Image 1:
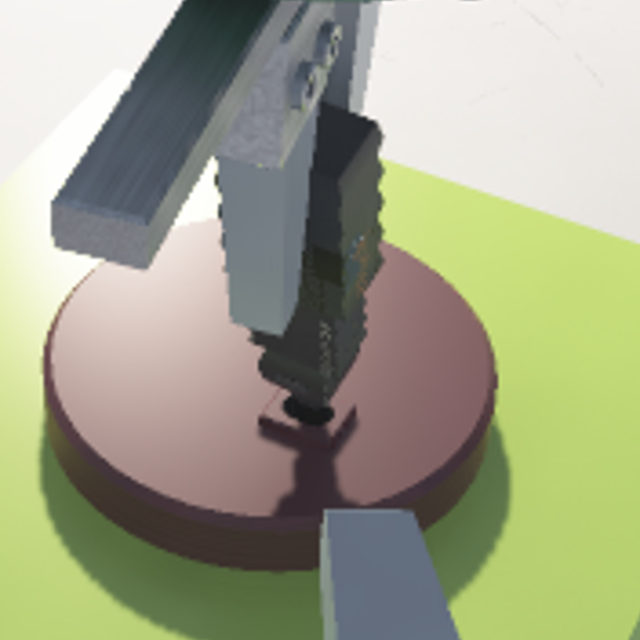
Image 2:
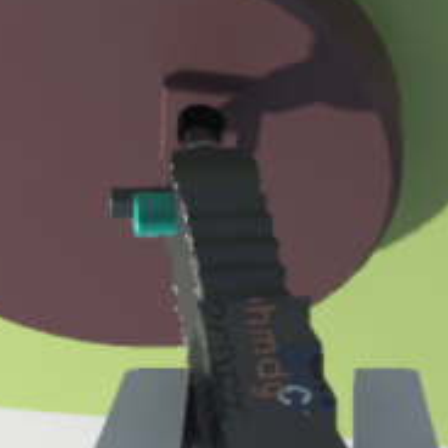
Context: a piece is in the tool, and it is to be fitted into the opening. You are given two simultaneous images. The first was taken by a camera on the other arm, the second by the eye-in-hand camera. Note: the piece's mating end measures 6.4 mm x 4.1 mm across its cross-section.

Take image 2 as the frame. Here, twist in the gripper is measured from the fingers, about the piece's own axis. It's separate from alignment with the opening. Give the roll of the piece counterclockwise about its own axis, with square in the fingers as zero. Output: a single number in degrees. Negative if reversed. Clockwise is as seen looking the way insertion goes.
-11

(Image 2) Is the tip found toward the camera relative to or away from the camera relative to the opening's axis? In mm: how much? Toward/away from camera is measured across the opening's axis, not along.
toward, 0.2 mm

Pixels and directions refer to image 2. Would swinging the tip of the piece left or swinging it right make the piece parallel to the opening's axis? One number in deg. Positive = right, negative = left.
13

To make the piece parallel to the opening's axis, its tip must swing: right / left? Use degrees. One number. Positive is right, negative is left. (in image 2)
13

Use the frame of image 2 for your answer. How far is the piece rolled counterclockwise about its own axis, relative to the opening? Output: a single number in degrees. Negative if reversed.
-2
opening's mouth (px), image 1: (308, 409)
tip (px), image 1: (311, 398)
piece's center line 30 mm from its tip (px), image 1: (303, 272)
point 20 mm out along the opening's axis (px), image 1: (317, 306)
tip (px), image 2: (196, 140)
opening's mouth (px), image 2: (201, 129)
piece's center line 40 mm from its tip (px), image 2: (258, 429)
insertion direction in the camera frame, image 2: [0.00, -0.76, 0.65]
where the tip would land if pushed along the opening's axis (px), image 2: (198, 128)
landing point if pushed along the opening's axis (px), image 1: (310, 409)
